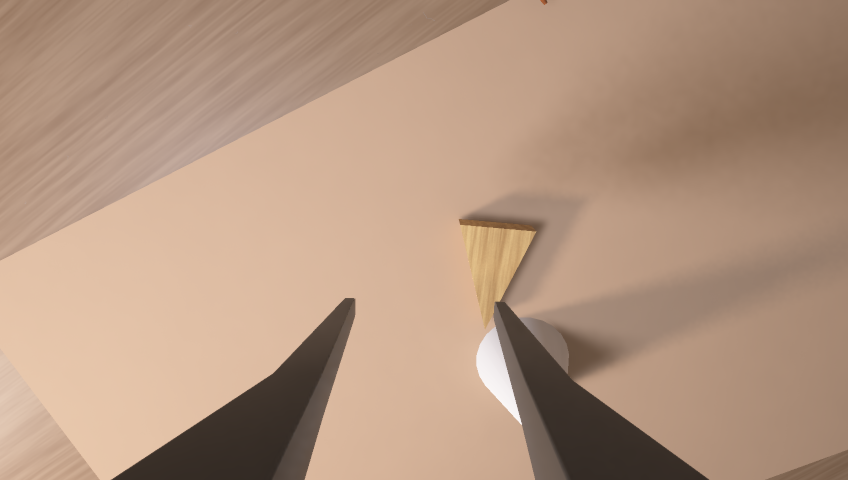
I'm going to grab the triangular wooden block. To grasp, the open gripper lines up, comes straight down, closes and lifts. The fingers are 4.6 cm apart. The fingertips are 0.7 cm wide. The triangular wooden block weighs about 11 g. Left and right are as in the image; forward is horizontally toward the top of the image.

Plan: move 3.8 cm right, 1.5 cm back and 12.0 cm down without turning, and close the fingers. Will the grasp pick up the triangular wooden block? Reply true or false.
true
